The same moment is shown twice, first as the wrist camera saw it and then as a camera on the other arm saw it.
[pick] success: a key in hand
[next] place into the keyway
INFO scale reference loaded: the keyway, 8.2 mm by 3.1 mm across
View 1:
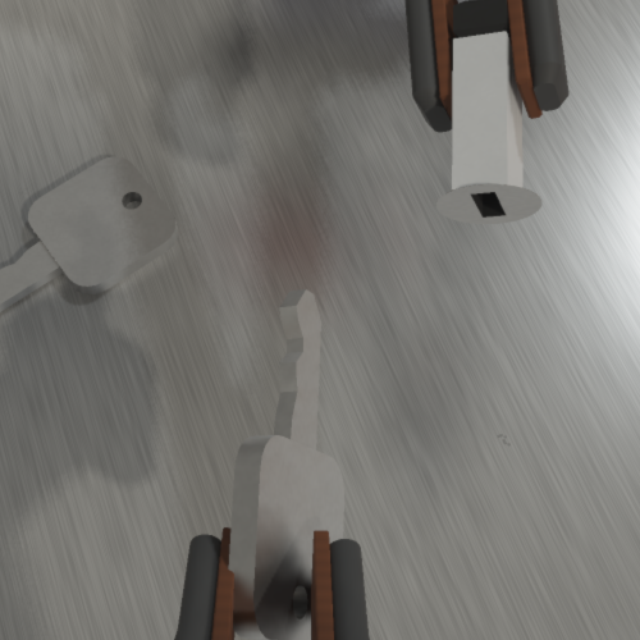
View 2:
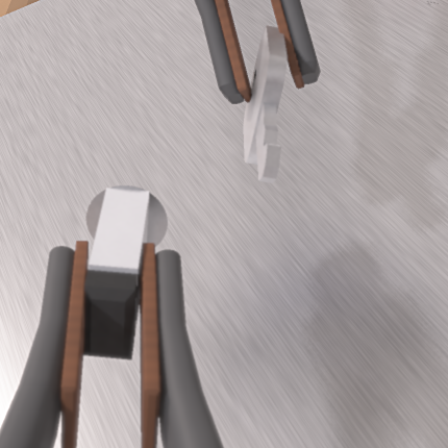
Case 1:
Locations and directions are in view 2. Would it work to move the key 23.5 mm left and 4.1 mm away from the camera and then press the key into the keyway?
No. Turn the key 7° clockwise, as seen from its rear end. Then make that move, and push it straight in.

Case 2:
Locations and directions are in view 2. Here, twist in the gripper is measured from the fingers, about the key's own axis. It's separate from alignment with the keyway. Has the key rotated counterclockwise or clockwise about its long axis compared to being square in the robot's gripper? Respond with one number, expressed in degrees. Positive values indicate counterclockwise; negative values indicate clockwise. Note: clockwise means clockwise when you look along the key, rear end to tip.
28
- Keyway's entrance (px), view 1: (488, 204)
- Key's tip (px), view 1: (301, 292)
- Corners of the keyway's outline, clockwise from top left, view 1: (470, 193), (494, 191), (506, 215), (482, 217)
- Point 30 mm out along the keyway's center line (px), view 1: (489, 433)
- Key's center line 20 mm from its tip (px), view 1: (294, 444)
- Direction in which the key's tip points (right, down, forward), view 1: [0.05, -0.96, 0.28]
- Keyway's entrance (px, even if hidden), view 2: (126, 221)
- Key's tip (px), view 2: (270, 172)
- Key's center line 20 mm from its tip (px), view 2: (266, 120)
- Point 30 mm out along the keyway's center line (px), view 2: (141, 137)
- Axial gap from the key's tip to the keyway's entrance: 11.8 mm
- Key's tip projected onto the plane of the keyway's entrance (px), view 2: (273, 208)
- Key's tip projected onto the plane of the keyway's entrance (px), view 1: (305, 208)
